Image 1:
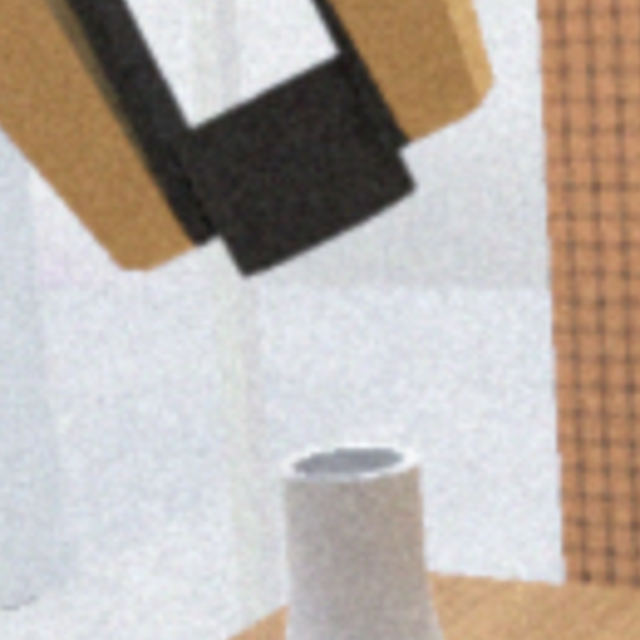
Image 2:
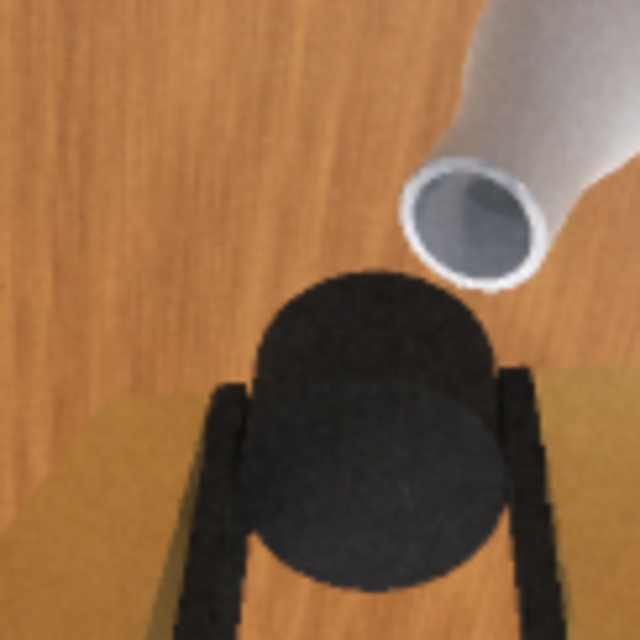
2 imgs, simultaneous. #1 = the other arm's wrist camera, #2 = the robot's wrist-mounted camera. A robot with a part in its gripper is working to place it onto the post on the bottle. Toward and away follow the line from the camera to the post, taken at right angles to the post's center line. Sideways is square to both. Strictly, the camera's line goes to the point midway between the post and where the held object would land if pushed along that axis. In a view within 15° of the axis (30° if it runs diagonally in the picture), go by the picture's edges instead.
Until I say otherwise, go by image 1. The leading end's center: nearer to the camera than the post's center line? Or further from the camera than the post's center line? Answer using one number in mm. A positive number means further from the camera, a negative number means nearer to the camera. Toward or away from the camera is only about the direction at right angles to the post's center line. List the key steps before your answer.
Image 1: leading end at [329, 232], post at [348, 461]
Image 2: leading end at [375, 373], post at [471, 227]
Let g be the gap along the axis, d the offset away from image 1's camera, and s the offset to the right in image 1
s ≈ -0.2 mm
In image 1 it looks 20.7 mm out along the axis: 0.97 g + 0.24 d = 20.7
In image 2 it looks -0.1 mm across the axis (right is positive): 0.73 d - 0.68 s = -0.1
Solving: g = 21.4 mm, d = -0.3 mm
So: -0.3
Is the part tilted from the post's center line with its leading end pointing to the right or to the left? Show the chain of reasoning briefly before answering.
Leading end at [329, 232]
10 mm back along its center line: [279, 134]
If it were straight, that would be at [322, 122]
The difference has a component of 43.5 px to the left
At about 11.21 px/mm, that's 43.5 / 11.21 = 3.9 mm
Its rear end leans asin(3.9 / 10) = 23° that way, so its leading end points to the right
So: Right
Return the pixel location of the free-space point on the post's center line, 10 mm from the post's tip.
[340, 355]
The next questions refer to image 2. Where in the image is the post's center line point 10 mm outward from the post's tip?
[429, 292]
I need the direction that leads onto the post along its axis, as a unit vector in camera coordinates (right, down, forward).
[0.35, -0.57, 0.74]
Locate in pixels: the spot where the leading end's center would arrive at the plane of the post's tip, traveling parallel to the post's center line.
[472, 222]
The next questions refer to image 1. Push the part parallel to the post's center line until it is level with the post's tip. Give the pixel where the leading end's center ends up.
[346, 462]
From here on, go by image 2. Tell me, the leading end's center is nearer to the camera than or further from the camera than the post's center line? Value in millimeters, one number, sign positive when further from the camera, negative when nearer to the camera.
-0.4
